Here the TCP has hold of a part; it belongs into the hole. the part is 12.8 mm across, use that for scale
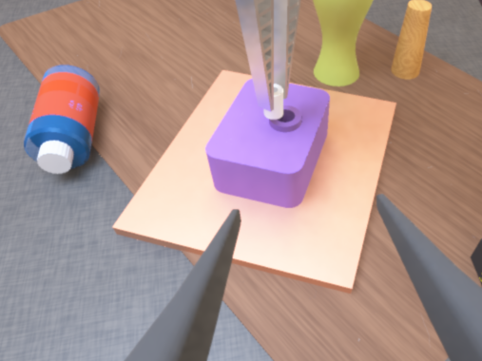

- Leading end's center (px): [273, 113]
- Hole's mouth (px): [285, 115]
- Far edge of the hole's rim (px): [284, 109]
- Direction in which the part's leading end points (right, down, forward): [-0.06, 0.63, 0.77]
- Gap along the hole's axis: 6.1 mm
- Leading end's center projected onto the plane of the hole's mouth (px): [274, 120]
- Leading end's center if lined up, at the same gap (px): [284, 108]
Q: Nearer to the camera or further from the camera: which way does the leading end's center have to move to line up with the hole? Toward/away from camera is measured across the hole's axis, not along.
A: Further
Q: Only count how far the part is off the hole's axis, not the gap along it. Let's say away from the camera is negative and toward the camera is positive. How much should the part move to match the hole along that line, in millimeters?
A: -4.2 mm
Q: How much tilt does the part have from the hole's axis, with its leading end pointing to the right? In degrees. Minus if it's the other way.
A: -2
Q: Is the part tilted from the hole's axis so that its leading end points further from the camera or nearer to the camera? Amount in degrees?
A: 0°
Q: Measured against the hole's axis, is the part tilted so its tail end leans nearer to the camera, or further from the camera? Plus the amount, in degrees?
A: 0°
